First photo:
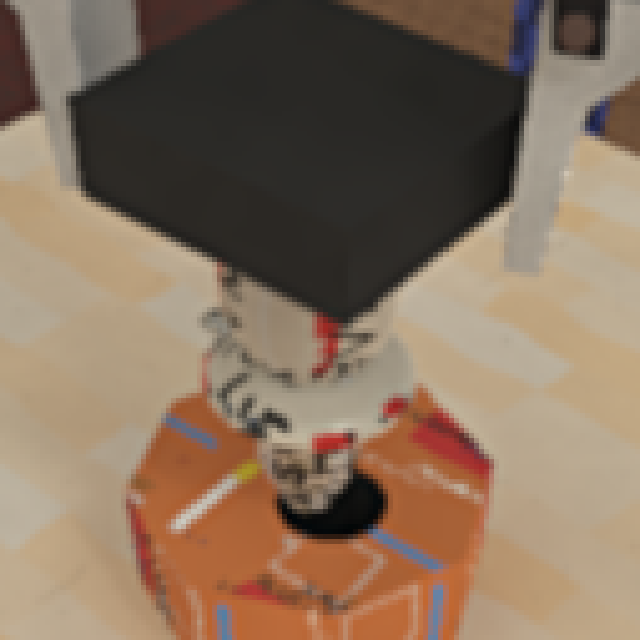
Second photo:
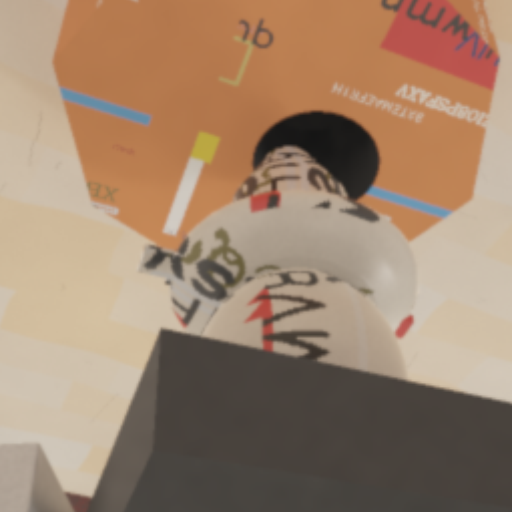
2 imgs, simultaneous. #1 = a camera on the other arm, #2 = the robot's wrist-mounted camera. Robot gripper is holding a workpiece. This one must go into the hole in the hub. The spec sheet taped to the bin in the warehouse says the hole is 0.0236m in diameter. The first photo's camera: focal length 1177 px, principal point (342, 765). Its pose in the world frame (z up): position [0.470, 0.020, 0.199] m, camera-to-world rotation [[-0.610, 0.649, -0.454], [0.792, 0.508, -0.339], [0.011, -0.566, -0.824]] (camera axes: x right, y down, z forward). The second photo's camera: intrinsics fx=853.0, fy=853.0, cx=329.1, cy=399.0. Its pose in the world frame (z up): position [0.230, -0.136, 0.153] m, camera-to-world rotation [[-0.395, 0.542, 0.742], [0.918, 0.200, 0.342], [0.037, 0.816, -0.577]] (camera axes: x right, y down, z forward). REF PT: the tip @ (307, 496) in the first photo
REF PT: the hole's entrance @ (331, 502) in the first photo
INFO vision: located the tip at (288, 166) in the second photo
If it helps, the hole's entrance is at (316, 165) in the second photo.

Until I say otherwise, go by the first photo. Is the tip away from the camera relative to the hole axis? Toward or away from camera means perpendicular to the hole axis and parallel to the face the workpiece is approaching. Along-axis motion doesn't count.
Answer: yes
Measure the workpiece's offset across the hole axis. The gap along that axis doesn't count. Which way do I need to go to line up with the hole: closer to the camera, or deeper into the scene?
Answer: Closer to the camera.
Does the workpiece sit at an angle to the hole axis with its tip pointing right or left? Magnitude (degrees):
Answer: left, 1 degree
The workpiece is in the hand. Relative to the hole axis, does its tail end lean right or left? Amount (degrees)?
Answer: right, 1 degree
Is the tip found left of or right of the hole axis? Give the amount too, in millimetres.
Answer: left, 5.0 mm
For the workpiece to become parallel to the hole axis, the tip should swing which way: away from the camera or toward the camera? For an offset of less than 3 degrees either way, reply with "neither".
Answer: neither
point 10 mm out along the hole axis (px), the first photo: (332, 465)
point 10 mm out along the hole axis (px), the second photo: (317, 202)
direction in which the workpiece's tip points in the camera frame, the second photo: [-0.06, -0.81, 0.58]
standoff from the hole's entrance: 0.3 mm
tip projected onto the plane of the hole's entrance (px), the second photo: (288, 165)
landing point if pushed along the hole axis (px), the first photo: (307, 497)
